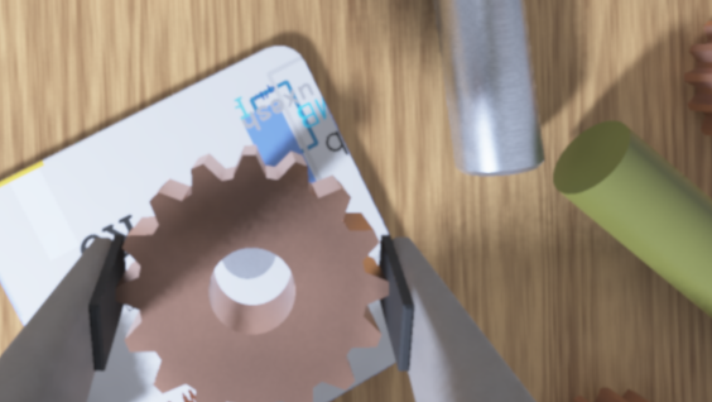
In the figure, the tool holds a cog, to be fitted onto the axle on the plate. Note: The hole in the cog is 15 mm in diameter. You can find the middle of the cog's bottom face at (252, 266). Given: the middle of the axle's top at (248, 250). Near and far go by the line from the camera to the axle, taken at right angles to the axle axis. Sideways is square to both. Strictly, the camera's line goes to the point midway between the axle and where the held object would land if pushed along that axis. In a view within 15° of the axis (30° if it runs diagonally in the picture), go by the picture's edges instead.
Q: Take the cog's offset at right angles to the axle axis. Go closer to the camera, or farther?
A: Farther.

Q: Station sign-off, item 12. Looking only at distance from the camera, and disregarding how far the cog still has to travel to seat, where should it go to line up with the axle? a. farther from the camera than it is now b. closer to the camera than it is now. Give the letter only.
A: a

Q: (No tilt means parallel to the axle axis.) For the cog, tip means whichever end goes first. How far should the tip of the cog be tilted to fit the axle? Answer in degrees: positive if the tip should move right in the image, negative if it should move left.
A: -8°

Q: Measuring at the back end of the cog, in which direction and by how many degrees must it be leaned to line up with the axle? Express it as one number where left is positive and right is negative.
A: -8°
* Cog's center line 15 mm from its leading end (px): (252, 290)
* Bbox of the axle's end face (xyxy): [220, 222, 276, 279]
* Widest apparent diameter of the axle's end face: 58 px
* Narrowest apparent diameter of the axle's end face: 55 px
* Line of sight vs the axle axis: 17 degrees
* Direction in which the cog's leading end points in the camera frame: [0.00, -0.01, 1.00]
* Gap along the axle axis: 28.6 mm
